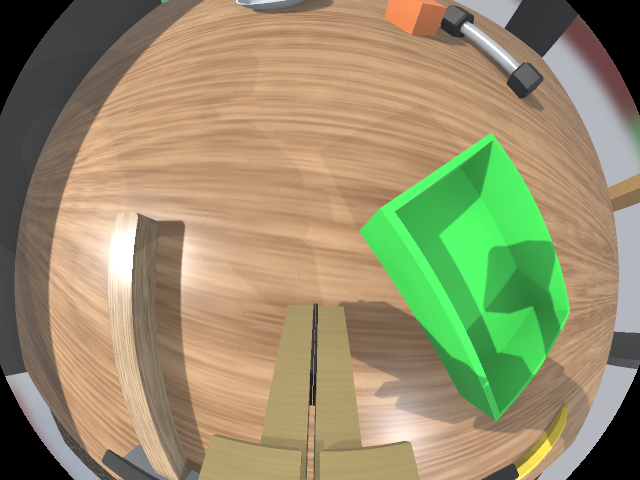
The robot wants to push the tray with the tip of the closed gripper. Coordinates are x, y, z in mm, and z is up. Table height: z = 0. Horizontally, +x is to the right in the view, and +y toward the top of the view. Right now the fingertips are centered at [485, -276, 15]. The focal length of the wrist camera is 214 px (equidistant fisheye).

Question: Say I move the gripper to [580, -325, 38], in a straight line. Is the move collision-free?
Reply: No.

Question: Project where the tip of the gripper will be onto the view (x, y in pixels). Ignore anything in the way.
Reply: [497, 397]

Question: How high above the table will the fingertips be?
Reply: 38 mm

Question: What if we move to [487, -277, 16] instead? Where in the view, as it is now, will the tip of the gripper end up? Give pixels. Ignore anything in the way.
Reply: [320, 326]

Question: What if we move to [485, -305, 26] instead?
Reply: [315, 390]
